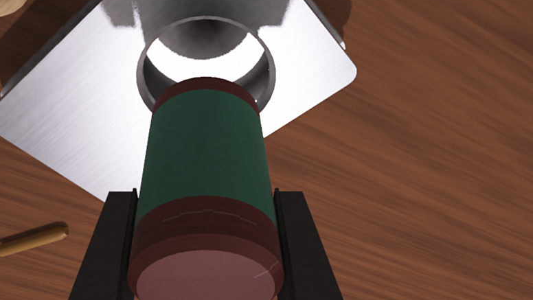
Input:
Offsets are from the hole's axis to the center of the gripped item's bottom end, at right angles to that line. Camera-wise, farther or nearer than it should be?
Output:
Farther
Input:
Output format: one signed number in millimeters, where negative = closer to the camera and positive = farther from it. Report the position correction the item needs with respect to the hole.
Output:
-4
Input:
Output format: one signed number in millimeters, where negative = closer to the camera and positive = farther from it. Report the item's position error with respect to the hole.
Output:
4
